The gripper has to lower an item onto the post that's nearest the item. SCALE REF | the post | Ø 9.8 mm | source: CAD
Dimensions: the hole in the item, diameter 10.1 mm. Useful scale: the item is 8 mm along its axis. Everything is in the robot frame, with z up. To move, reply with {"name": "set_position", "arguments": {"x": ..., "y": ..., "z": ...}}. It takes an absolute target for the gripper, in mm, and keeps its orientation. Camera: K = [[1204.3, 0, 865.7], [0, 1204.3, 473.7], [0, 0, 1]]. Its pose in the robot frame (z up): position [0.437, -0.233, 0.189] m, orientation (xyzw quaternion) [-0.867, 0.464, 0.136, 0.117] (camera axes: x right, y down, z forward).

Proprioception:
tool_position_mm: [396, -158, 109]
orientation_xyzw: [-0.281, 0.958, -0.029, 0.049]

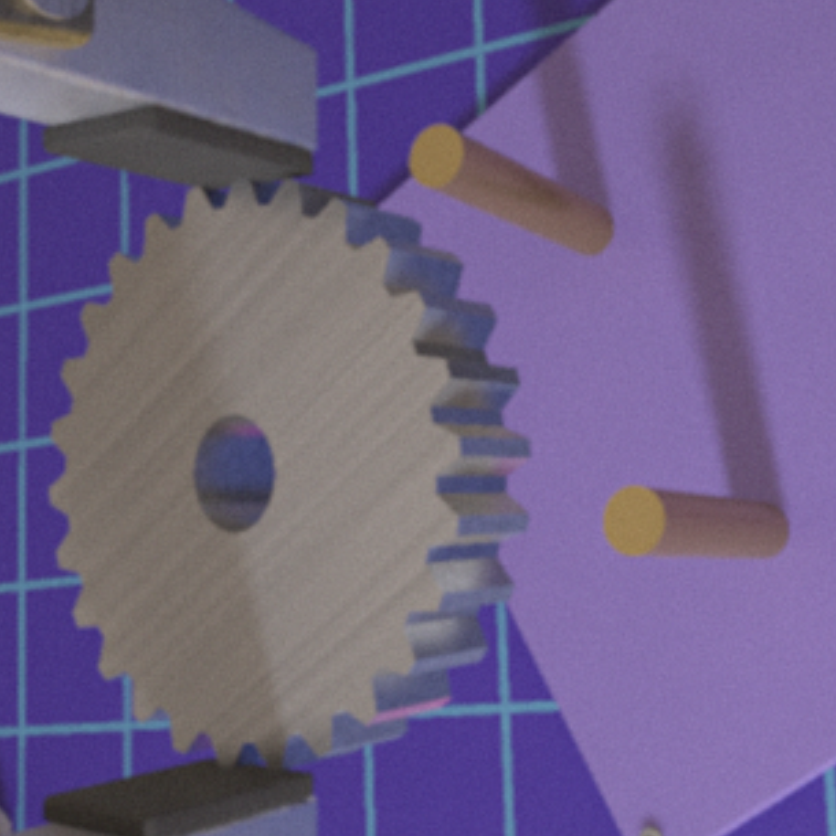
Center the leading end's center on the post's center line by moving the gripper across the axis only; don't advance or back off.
{"name": "set_position", "arguments": {"x": 394, "y": -158, "z": 109}}
